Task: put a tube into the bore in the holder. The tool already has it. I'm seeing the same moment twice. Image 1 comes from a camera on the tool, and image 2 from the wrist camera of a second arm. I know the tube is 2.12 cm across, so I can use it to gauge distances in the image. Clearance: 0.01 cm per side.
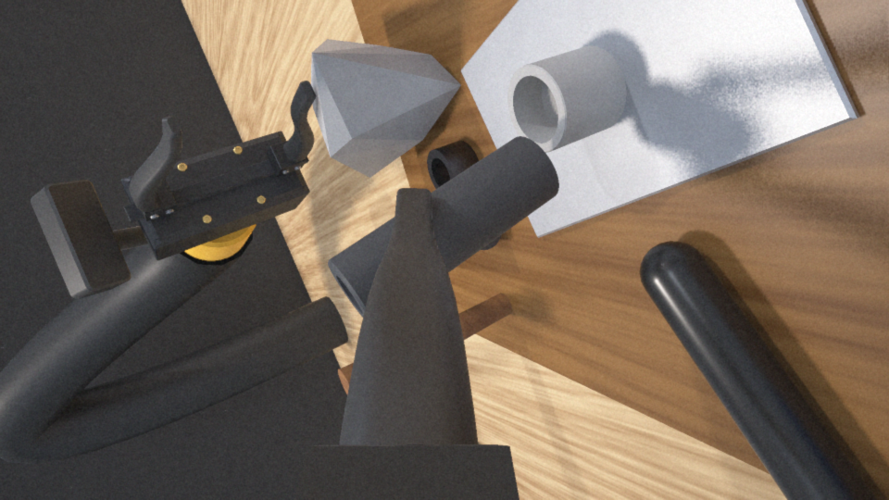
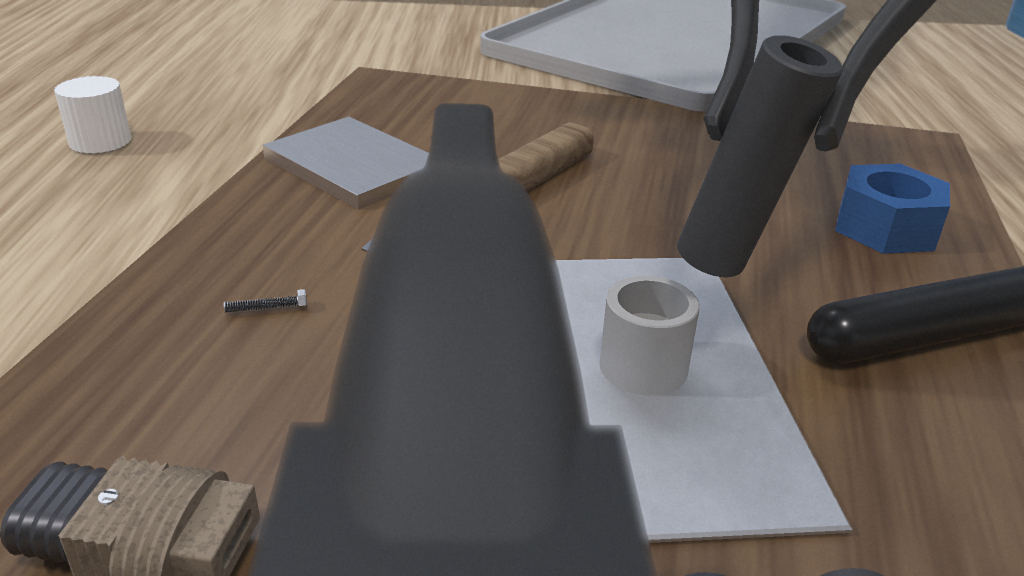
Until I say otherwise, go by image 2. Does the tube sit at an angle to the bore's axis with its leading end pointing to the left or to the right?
Left
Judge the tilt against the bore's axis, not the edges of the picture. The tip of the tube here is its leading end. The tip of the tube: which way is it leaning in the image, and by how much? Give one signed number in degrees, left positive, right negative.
12°
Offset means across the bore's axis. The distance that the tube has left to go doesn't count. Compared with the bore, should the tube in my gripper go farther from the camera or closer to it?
It should go closer to the camera.
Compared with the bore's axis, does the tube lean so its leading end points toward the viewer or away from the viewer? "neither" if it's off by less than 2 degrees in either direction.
Away
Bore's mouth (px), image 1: [534, 110]
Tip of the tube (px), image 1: [533, 168]
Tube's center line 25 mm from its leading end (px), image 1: [468, 212]
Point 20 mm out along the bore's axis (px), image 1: [483, 128]
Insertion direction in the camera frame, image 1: [0.83, -0.38, 0.41]
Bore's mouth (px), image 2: [653, 299]
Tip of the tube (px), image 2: [711, 254]
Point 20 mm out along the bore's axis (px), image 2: [661, 242]
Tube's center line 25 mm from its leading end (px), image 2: [742, 185]
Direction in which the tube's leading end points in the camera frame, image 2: [-0.21, 0.75, 0.63]
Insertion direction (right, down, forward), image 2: [-0.03, 0.84, 0.55]
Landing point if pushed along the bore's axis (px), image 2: [704, 290]
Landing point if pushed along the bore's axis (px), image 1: [565, 154]
